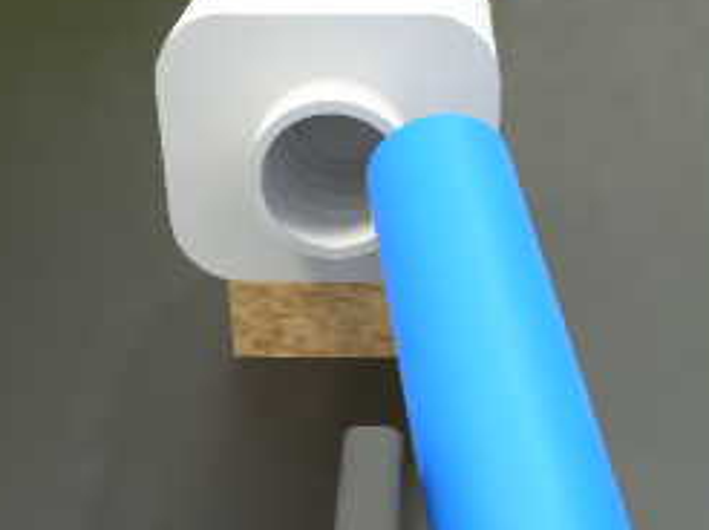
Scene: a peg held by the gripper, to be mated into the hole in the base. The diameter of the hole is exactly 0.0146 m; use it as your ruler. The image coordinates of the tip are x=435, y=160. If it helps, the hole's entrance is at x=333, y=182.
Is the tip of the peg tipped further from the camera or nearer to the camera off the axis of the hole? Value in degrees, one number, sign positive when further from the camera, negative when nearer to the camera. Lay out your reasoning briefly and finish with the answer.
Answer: Tip at x=435, y=160
30 mm back along its center line: x=493, y=394
If it were straight, that would be at x=437, y=316
The difference has a component of 83.3 px further from the camera
At about 11.08 px/mm, that's 83.3 / 11.08 = 7.5 mm
Its tail end leans asin(7.5 / 30) = 14° that way, so its tip points nearer to the camera
Answer: -14
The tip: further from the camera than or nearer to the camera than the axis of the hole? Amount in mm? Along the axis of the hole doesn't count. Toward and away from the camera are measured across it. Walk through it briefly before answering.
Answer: Tip at x=435, y=160, hole at x=333, y=182
Gap along the axis ≈ 1.7 mm
Pushed straight in, it lands at x=434, y=153
Its miss has a component of 36.9 px nearer to the camera
Scale that way ≈ 9.33 px/mm
Offset = 36.9 / 9.33 = 4.0 mm
Answer: nearer, 4.0 mm
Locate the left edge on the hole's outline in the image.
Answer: x=260, y=176
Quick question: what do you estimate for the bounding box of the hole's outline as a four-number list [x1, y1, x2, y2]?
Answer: [260, 113, 405, 246]
